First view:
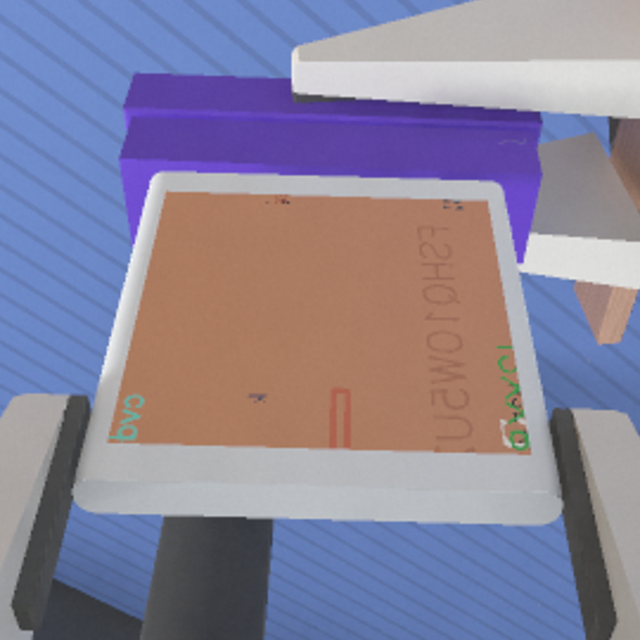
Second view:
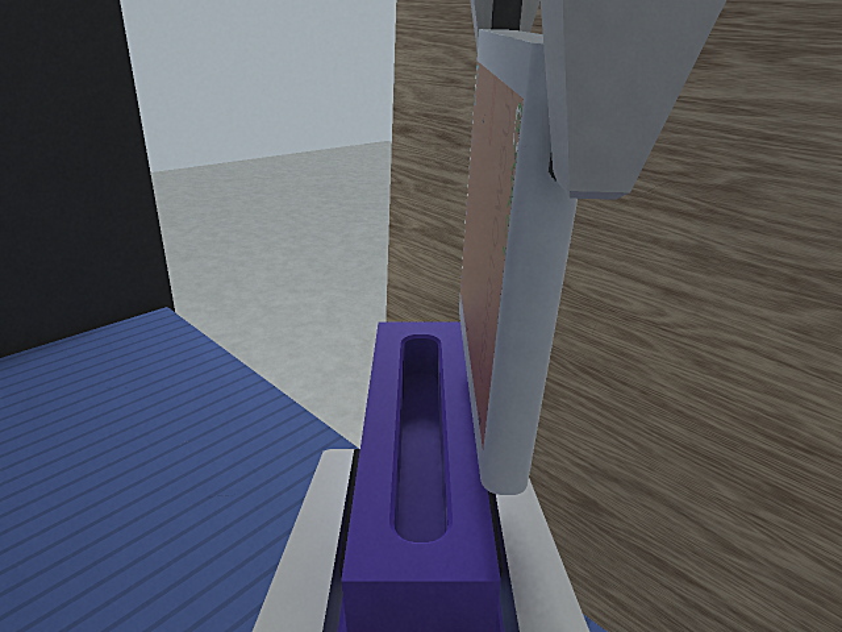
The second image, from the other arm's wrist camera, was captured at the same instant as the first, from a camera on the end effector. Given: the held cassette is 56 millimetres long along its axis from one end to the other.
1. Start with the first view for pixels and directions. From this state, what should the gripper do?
Move the held cassette 12.0 mm away from the camera. Then slide it straight in.
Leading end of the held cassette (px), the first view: (327,192)
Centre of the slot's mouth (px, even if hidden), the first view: (328,213)
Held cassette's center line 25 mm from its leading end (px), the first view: (323,305)
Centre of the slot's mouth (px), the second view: (420,412)
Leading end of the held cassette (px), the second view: (485,376)
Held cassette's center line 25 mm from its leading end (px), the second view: (498,251)
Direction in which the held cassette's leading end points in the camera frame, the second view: [-0.03, 0.87, 0.49]
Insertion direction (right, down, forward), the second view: [0.00, 0.88, 0.48]
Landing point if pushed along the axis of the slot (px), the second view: (483,411)
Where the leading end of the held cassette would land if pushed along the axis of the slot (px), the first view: (328,160)
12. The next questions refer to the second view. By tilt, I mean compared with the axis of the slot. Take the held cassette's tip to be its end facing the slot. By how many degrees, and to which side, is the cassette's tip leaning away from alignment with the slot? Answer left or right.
1.7 degrees, left
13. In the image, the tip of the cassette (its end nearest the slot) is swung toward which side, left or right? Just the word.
left
